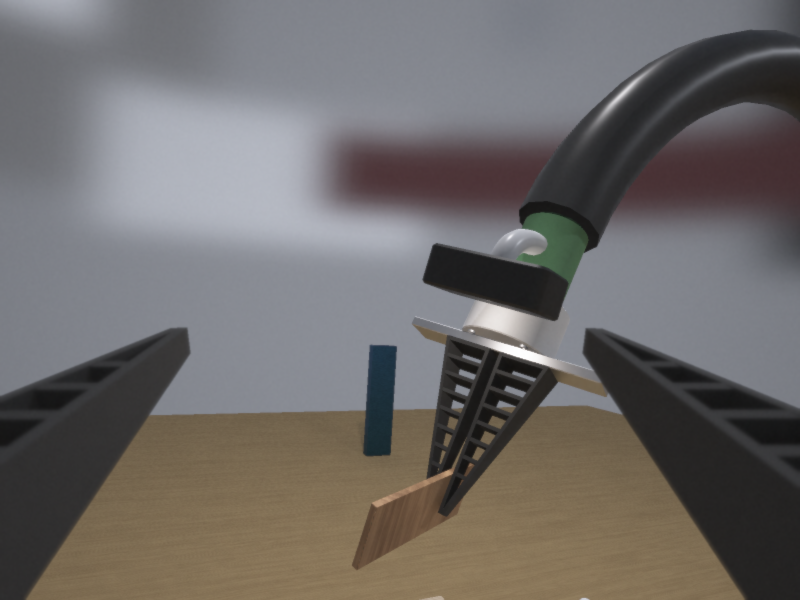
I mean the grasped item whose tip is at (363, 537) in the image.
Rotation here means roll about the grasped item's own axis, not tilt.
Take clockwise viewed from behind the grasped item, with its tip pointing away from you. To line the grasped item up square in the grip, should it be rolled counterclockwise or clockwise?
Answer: Clockwise

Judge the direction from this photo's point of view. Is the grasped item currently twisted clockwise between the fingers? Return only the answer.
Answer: Yes

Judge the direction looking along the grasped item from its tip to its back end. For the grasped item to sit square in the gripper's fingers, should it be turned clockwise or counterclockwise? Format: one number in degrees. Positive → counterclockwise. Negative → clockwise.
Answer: +7.4

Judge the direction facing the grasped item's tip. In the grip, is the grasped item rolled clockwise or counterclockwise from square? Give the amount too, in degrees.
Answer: Clockwise, 7.4°
